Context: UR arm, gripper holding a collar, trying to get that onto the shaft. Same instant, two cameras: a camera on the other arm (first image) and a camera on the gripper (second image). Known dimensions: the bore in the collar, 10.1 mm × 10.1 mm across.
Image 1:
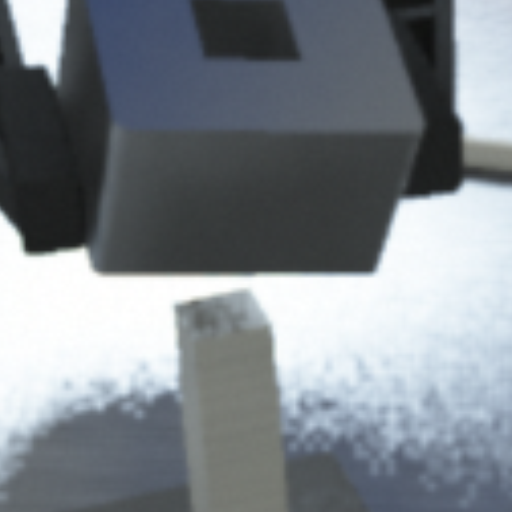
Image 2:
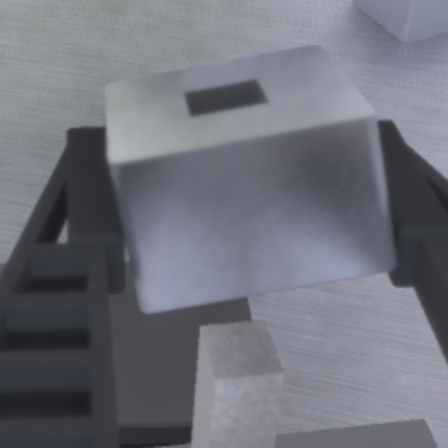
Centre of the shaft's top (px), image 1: [222, 312]
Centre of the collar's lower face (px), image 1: [212, 177]
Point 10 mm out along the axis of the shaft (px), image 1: [215, 235]
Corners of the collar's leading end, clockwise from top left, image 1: [51, 81], [321, 85], [381, 278], [89, 280]
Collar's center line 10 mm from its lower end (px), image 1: [227, 105]
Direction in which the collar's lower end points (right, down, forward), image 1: [-0.15, 0.62, 0.77]
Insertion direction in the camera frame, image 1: [0.09, 0.80, 0.59]
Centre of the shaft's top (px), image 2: [241, 348]
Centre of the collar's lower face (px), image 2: [249, 235]
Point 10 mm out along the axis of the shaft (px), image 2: [246, 298]
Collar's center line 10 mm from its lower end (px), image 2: [237, 167]
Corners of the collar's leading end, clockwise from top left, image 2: [130, 207], [338, 170], [400, 271], [140, 316]
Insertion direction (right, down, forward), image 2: [0.01, 0.86, 0.51]
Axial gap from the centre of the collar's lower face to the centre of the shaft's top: 18.6 mm
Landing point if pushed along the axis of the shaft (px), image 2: [239, 332]
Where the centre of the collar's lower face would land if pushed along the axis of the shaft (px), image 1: [225, 325]

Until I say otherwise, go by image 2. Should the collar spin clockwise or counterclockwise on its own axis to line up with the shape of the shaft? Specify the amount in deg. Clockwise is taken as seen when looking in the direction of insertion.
5.8° counterclockwise

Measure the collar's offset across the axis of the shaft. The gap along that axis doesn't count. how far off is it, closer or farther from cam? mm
farther, 2.9 mm

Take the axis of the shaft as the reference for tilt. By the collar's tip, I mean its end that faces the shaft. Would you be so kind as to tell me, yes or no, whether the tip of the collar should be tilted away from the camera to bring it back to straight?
Yes

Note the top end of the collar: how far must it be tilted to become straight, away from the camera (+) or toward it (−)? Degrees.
-14.4°

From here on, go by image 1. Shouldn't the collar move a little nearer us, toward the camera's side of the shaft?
No

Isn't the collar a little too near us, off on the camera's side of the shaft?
Yes
